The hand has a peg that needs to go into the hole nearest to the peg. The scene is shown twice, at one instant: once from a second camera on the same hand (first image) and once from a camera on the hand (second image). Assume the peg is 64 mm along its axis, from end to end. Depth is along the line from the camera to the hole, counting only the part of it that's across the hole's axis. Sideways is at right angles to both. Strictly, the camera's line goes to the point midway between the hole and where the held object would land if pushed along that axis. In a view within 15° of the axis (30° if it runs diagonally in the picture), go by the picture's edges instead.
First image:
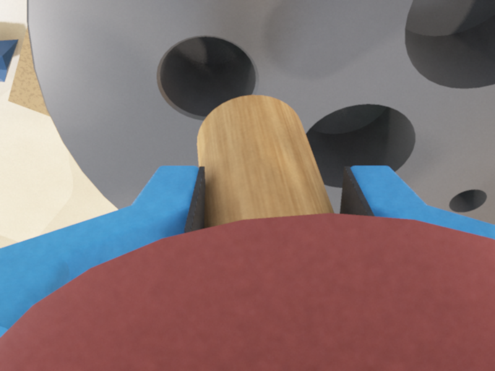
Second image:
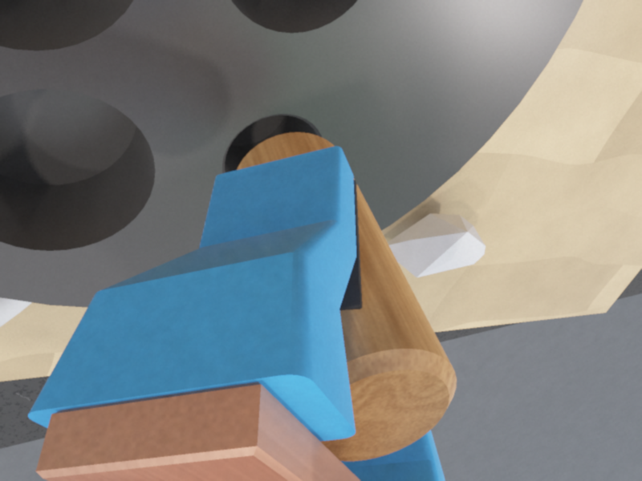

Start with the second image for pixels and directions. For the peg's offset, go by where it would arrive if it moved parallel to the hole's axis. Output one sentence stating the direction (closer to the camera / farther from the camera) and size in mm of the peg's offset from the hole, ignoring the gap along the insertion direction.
The peg is 10.7 mm closer to the camera.
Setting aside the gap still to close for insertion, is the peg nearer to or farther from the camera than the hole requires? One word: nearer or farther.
nearer
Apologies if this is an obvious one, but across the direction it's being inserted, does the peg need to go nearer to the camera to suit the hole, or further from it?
further
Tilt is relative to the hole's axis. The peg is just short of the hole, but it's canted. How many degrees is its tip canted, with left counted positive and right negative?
-5°
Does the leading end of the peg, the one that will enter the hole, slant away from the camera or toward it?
away
